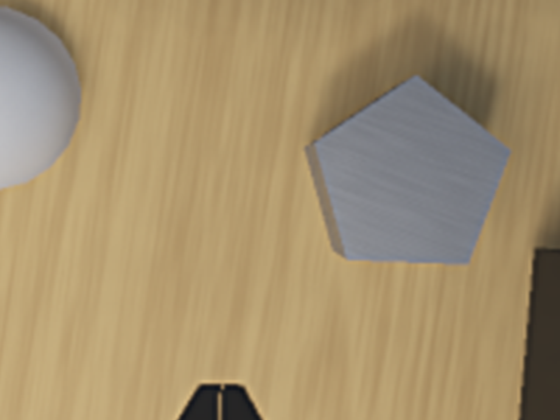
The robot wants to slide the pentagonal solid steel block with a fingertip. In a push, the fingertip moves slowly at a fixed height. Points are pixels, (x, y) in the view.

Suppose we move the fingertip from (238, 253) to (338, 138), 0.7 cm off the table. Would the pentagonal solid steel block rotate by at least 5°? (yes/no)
yes
